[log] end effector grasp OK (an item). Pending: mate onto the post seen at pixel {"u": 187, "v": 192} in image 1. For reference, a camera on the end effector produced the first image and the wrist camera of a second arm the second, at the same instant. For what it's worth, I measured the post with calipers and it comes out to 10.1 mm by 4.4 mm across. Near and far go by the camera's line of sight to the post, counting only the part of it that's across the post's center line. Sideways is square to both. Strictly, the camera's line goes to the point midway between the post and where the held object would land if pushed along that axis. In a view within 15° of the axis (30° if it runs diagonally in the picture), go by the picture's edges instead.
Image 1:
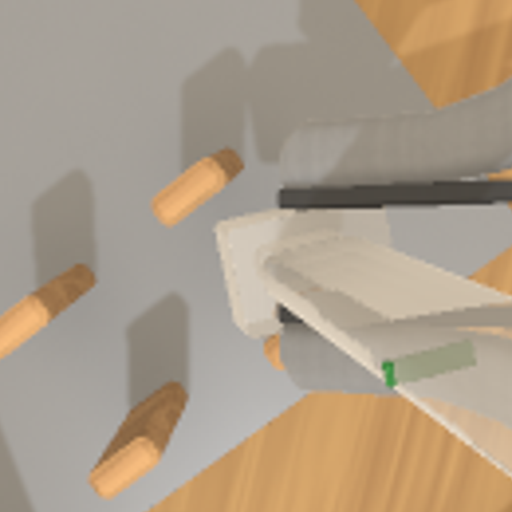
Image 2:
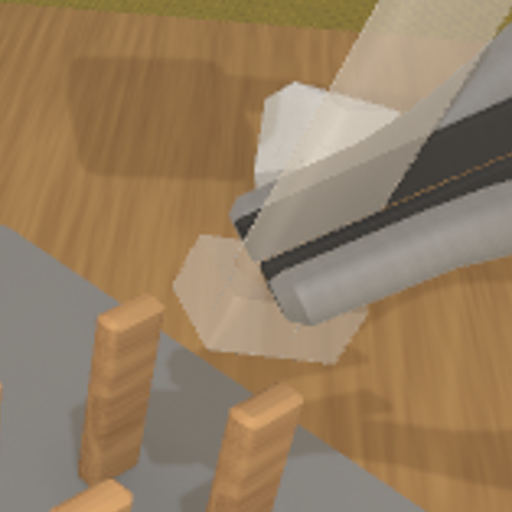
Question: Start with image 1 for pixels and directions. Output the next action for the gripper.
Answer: Tilt the item's back end 16° left, pivoting on its leading end. Twist it 26° counterclockwise, as seen from its back end. Move the item 13.8 mm left and 7.4 mm up in the image. Then slide it straight on.
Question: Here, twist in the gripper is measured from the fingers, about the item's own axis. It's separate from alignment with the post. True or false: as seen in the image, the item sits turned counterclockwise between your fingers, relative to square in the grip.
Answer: True
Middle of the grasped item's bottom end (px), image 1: (298, 257)
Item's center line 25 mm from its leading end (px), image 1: (359, 290)
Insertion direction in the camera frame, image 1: [0.08, -0.15, 0.99]
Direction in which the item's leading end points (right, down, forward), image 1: [-0.19, -0.15, 0.97]
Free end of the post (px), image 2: (131, 307)
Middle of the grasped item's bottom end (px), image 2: (251, 324)
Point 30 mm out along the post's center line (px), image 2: (161, 107)
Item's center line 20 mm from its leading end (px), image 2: (329, 196)
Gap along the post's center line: 3.1 mm
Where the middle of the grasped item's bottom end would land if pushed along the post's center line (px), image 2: (246, 343)
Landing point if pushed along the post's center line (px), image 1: (298, 253)
